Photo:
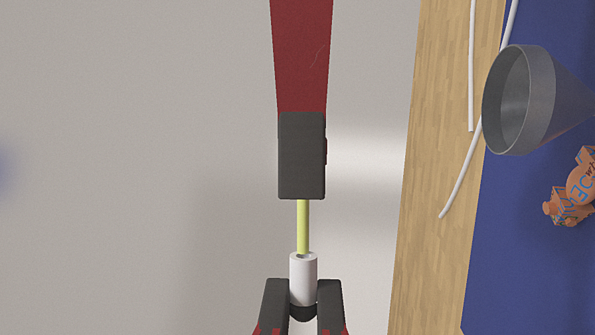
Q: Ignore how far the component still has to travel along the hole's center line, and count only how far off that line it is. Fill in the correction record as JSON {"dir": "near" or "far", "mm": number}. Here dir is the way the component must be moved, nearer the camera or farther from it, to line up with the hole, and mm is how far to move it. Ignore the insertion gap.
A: {"dir": "near", "mm": 3.2}
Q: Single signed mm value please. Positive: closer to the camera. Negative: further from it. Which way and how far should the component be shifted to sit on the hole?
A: 3.2
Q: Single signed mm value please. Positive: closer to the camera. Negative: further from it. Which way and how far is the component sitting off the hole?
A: -3.2
